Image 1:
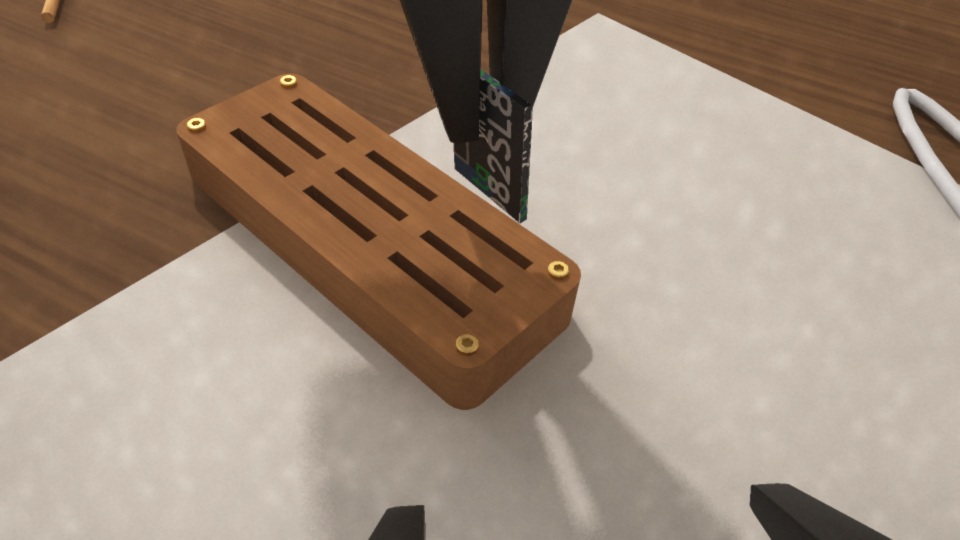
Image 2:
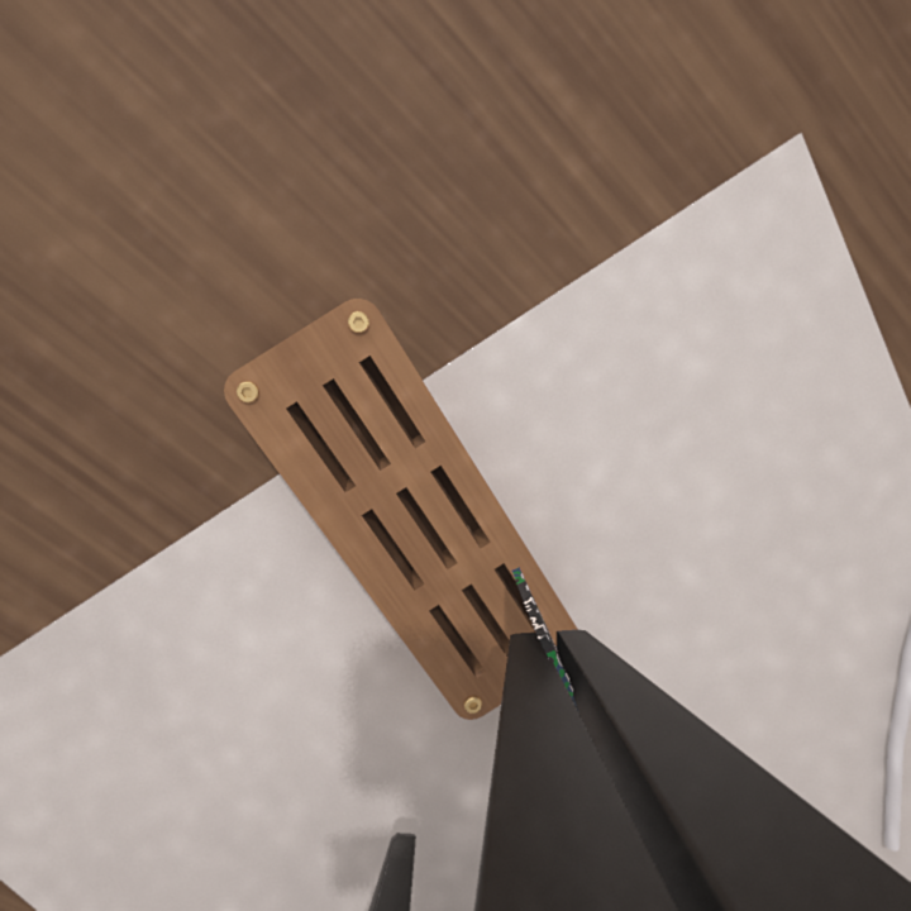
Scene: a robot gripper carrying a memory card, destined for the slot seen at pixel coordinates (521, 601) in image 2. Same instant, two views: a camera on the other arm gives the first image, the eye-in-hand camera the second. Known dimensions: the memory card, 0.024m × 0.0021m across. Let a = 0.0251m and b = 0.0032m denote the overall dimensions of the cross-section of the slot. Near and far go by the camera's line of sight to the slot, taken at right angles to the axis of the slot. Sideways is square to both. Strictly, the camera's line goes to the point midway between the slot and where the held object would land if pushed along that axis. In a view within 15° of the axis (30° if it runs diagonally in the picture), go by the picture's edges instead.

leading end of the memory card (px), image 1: (489, 194)
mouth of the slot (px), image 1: (490, 238)
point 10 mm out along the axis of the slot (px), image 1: (492, 209)
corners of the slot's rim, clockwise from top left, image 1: (449, 216), (458, 209), (533, 263), (524, 270)
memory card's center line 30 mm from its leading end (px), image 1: (489, 87)
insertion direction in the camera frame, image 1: [-0.05, 0.66, 0.75]
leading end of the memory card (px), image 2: (533, 608)
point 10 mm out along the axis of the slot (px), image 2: (531, 619)
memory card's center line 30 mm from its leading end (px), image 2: (563, 678)
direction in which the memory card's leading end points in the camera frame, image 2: [-0.08, -0.22, 0.97]
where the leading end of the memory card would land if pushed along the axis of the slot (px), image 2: (522, 588)
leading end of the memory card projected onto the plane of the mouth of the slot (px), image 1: (486, 228)
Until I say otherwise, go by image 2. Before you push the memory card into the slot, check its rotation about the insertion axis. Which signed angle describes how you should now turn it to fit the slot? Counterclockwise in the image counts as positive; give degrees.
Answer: +7°
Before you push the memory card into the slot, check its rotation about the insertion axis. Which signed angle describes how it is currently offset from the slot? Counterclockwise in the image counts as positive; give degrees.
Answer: -7°
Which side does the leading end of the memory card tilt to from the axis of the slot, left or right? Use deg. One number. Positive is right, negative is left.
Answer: 4
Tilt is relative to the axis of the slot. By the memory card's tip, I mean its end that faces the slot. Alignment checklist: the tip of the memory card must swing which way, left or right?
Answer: left
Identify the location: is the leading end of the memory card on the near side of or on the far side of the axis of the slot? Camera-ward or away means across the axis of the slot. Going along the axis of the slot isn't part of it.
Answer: near side
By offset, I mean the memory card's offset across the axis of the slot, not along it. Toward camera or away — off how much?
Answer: 3.3 mm toward the camera.
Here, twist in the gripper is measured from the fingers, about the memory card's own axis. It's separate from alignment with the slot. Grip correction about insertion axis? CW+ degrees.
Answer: +23°
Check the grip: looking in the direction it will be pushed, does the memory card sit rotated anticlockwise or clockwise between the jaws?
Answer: It sits rotated anticlockwise between the jaws.
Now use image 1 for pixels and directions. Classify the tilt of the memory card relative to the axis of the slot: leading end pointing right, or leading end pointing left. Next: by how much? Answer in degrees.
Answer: right, 3°
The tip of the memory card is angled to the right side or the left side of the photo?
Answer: It is angled to the right side.
